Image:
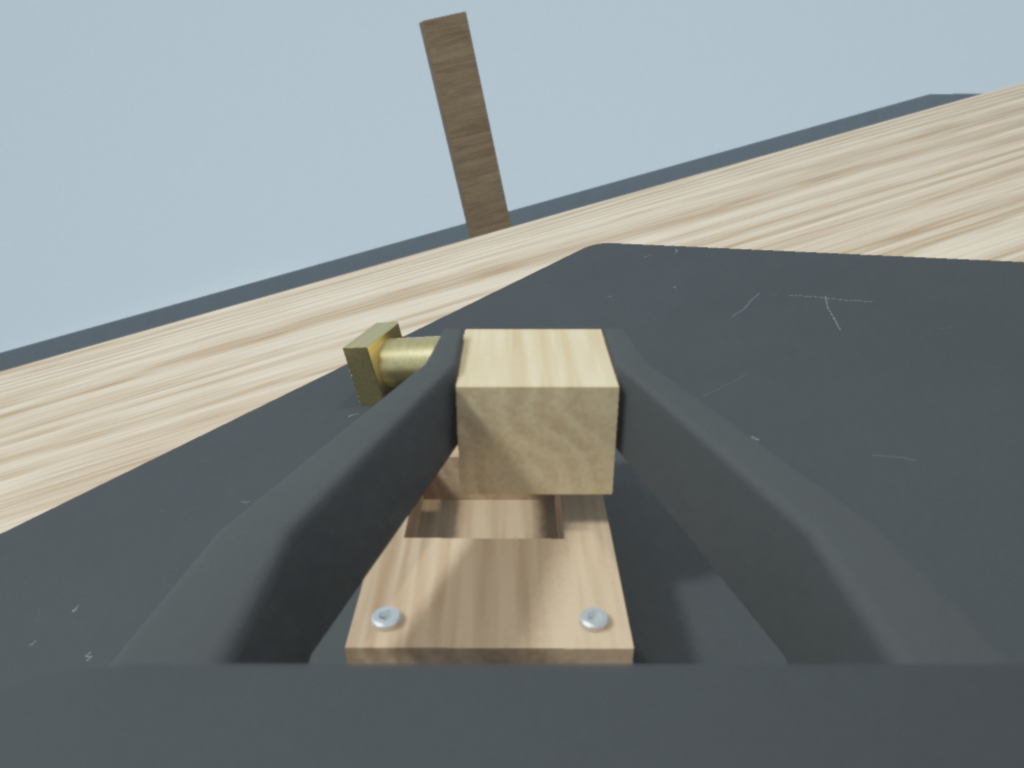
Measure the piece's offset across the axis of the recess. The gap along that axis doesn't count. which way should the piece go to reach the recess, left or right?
left
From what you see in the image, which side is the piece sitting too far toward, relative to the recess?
The right
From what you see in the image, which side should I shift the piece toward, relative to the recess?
The left
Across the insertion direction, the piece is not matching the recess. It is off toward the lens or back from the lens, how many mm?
Back from the lens, 1.9 mm.
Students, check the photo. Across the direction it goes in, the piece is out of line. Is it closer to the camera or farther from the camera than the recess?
Farther
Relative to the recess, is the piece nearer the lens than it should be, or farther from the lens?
Farther
